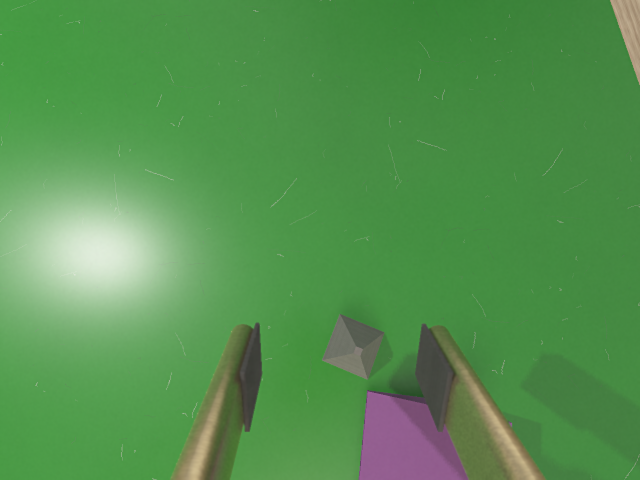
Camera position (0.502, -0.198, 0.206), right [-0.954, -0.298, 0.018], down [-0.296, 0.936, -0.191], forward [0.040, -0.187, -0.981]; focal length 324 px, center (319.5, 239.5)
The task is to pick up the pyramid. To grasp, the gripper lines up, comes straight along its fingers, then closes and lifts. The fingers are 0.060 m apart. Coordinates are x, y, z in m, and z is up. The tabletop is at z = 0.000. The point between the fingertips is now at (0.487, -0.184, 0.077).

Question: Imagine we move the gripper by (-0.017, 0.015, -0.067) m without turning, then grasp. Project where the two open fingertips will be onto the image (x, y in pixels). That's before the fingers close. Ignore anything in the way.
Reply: (299, 368) and (404, 369)

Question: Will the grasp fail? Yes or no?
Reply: Yes

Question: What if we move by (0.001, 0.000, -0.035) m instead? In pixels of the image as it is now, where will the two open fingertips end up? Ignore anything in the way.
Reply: (270, 337) and (393, 338)

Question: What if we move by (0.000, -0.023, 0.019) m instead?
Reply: (274, 289) and (451, 290)

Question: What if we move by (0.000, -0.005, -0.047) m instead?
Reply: (278, 326) and (392, 327)

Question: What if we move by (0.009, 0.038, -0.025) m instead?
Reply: (220, 421) and (358, 421)
